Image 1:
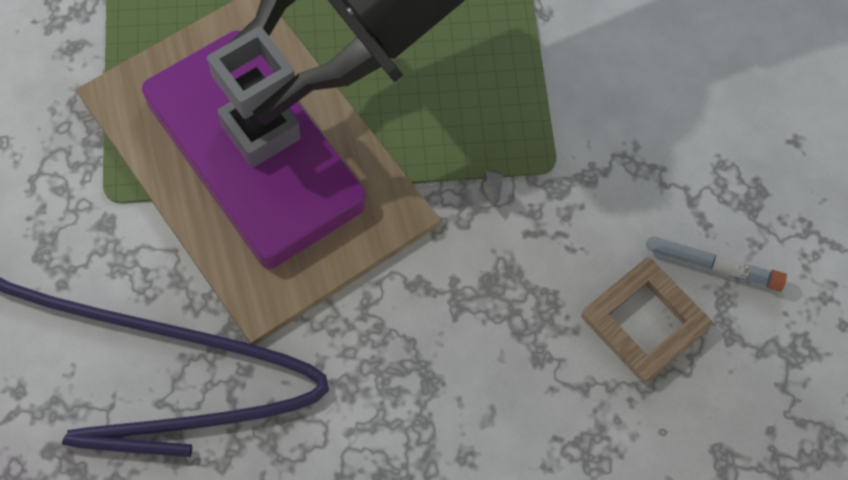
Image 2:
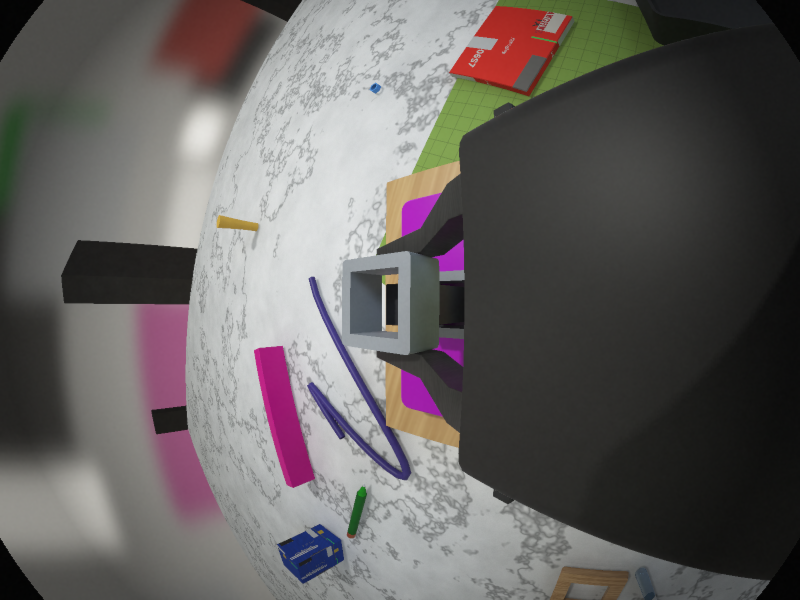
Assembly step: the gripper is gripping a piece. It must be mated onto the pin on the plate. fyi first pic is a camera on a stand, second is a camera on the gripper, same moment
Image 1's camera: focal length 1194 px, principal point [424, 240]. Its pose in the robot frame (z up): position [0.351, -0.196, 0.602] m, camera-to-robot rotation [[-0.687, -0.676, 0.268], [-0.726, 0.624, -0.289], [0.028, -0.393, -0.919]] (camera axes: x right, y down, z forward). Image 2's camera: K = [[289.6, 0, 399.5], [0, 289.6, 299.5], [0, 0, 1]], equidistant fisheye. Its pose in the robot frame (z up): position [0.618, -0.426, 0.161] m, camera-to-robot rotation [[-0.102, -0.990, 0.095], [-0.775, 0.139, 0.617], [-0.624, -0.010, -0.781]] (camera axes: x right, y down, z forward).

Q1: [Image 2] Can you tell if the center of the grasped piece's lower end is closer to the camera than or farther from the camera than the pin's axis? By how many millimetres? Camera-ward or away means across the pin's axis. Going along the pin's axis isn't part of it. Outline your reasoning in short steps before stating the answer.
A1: Image 2: leading end at [403, 303], pin at [402, 304]
Image 1: leading end at [254, 81], pin at [251, 86]
Let g be the gap along the axis, d the offset away from image 2's camera, and s the offset downward in image 2
s ≈ -0.6 mm
In image 2 it looks -0.6 mm out along the axis: 0.62 g + 0.79 d = -0.6
In image 1 it looks 2.1 mm out along the axis: 0.52 g - 0.33 d - 0.79 s = 2.1
Solving: g = 1.8 mm, d = -2.1 mm
So: closer, 2.1 mm

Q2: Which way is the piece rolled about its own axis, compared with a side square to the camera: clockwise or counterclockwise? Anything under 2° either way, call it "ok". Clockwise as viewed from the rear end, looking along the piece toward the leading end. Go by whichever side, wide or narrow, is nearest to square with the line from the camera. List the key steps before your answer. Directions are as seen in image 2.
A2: Across its leading end, its midline runs from [403, 344] to [403, 261]
Square to the camera, that would run from [403, 344] to [404, 261]
So it's rolled about 0°
So: ok

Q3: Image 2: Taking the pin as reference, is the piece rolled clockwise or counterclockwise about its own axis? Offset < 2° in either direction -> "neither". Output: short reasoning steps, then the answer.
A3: Across its leading end, its midline runs from [403, 344] to [403, 261]
Matched to the pin, that would run from [403, 344] to [403, 261]
So it's rolled about 0°
So: neither
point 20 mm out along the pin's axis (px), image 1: [247, 65]
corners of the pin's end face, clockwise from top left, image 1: [229, 82], [256, 66], [274, 89], [246, 105]
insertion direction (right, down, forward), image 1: [-0.03, 0.39, 0.92]
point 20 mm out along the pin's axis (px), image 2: [365, 304]
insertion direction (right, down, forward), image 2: [0.62, 0.01, 0.78]
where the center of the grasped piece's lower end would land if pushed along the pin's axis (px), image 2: [406, 303]
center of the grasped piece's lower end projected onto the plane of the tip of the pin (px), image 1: [254, 83]
